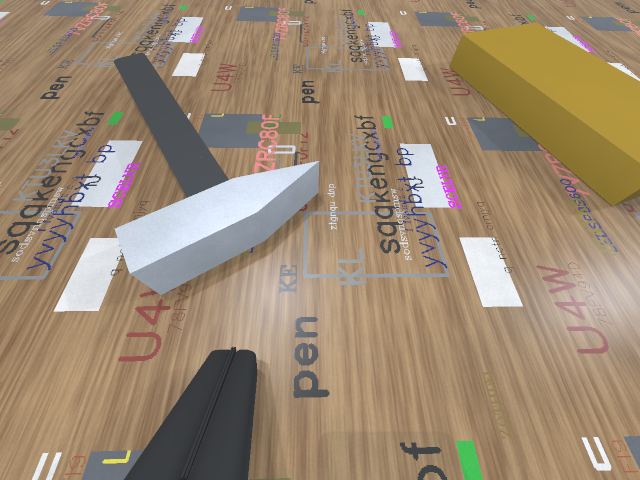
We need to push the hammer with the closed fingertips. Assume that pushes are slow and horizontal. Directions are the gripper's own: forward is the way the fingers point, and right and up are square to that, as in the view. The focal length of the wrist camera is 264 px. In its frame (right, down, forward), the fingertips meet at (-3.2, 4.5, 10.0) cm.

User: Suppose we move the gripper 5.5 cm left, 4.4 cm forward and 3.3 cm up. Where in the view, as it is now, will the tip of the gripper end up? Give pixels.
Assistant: (140, 233)

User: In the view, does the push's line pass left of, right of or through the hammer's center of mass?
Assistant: Left of it

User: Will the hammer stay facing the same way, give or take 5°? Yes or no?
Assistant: No
